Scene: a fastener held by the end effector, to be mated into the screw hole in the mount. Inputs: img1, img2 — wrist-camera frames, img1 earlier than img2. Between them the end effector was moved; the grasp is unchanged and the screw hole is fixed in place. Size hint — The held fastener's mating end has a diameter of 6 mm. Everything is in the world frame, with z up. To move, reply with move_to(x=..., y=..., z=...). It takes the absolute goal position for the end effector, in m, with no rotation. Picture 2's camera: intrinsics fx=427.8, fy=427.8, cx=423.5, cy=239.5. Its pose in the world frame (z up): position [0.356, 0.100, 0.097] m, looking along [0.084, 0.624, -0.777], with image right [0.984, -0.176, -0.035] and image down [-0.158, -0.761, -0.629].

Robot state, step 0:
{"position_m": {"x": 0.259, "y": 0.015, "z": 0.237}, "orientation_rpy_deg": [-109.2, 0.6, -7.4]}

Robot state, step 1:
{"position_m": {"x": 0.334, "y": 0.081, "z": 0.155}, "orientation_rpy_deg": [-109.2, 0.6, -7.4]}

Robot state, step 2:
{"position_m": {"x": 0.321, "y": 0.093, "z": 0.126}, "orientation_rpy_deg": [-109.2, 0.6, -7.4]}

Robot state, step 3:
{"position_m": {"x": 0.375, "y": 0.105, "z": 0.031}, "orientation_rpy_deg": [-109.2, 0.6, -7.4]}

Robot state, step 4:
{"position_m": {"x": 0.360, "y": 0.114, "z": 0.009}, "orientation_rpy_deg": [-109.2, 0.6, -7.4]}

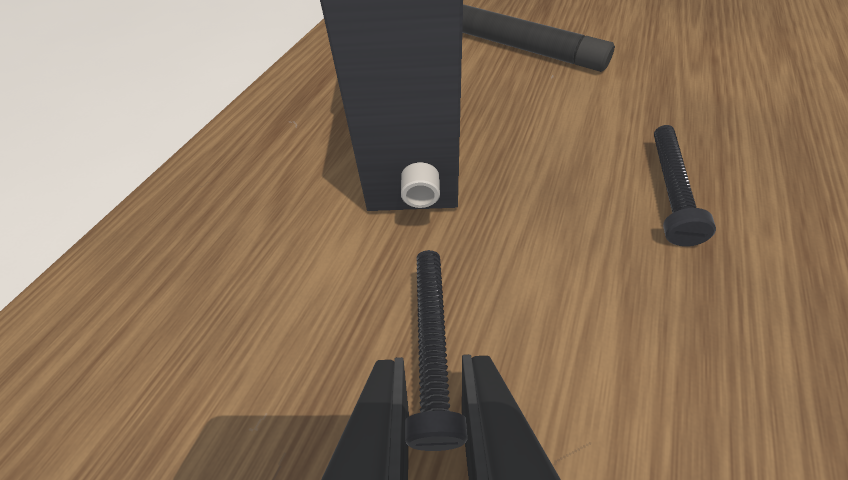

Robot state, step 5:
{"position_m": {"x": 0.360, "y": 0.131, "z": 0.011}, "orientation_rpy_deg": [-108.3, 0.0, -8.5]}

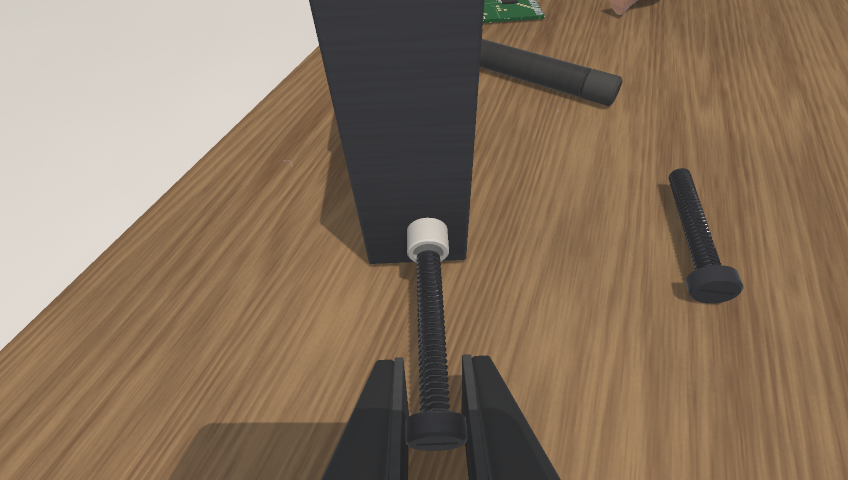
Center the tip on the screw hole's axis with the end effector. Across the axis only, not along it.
move_to(x=0.360, y=0.131, z=0.012)
